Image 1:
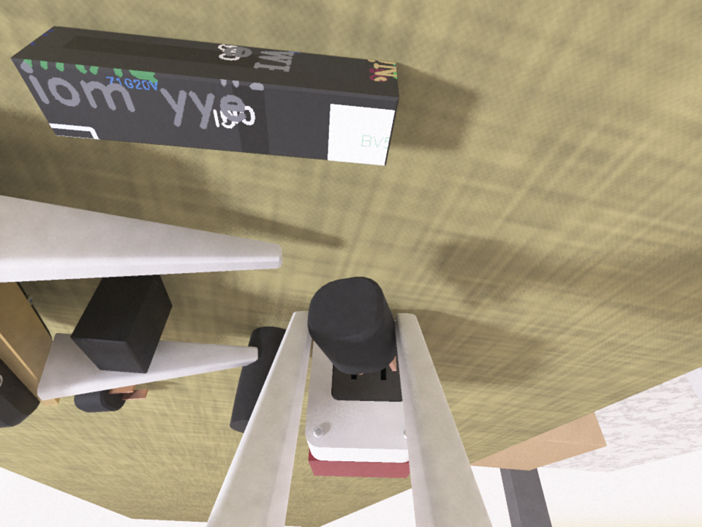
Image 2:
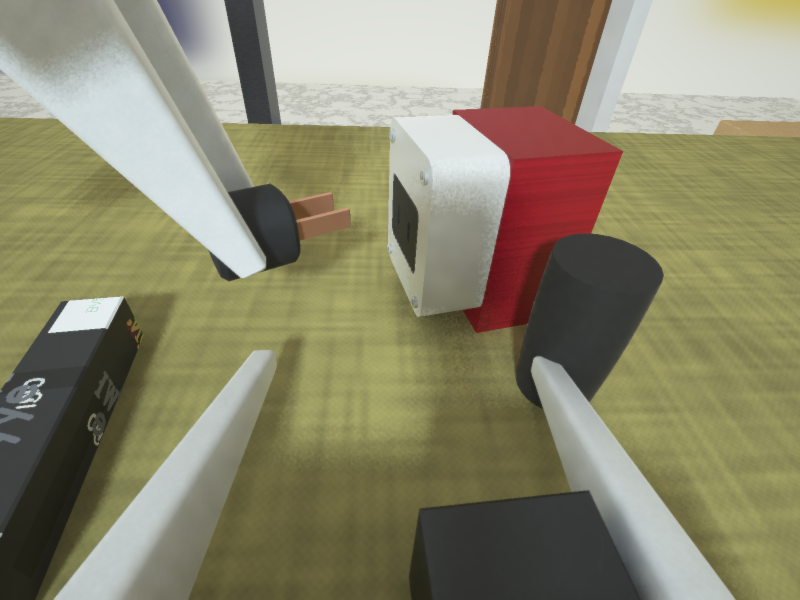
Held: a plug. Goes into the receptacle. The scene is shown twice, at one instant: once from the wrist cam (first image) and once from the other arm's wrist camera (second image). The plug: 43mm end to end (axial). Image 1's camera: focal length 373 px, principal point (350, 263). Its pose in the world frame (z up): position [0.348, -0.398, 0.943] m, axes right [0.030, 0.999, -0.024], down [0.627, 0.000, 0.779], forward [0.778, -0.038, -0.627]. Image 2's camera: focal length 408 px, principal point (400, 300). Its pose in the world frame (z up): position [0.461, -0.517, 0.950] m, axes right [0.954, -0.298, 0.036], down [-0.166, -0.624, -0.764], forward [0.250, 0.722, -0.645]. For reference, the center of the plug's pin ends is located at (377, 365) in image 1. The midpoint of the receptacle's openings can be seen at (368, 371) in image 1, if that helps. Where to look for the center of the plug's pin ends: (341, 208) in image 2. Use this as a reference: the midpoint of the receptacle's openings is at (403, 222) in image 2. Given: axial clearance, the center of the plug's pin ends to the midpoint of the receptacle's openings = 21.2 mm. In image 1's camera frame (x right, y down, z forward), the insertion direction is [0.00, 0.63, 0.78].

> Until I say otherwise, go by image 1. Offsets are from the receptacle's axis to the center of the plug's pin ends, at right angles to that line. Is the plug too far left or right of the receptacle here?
right

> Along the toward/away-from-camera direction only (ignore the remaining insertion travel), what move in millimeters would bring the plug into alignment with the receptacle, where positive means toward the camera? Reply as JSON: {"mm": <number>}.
{"mm": -5.8}

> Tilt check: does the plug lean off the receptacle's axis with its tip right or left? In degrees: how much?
right, 16.9 deg

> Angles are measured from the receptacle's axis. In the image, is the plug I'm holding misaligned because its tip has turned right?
Yes

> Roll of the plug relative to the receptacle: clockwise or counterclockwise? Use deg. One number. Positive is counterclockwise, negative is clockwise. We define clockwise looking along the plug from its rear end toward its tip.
0.0

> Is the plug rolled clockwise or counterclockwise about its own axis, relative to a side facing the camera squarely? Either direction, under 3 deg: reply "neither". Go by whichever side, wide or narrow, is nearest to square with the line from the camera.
clockwise

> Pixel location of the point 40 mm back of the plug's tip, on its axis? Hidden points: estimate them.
(345, 311)

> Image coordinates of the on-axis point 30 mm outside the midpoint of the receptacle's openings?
(371, 339)

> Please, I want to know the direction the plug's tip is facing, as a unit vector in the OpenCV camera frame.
[0.29, 0.60, 0.74]

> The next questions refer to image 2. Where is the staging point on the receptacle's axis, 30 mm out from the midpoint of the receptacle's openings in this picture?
(317, 231)

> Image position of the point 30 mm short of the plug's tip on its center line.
(251, 231)

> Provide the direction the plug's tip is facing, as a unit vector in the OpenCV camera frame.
[0.84, -0.32, 0.43]

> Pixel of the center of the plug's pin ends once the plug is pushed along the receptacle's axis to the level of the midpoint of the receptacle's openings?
(402, 203)

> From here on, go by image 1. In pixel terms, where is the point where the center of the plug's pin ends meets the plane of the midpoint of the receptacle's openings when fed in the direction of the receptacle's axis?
(374, 385)
